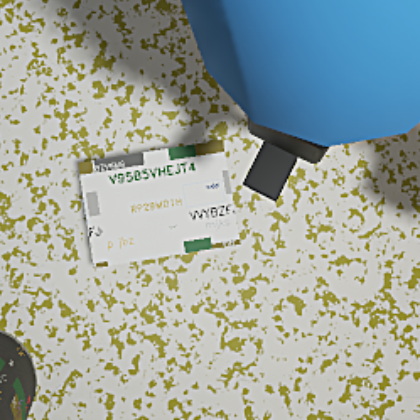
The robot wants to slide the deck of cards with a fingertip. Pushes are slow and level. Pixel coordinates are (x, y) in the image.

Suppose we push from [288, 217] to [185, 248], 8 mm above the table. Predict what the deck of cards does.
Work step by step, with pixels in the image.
In the image, it goes mostly left.
The center of mass is at [158, 202].
The push's line passes below the center of mass.
Pushing left, below the center of mass, turns it clockwise.
Answer: It slides, and turns clockwise by about 30° (seen from above).
